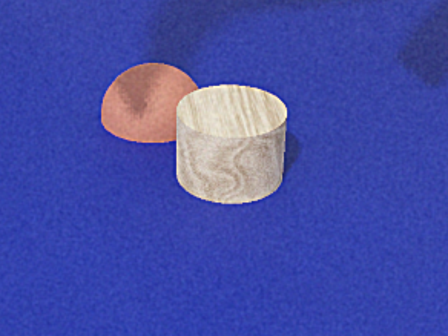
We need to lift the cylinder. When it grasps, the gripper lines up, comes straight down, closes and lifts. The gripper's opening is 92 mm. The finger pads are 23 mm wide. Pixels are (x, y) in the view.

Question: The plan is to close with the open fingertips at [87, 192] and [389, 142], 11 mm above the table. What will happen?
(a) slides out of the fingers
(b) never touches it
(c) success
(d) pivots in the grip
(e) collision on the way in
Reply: c
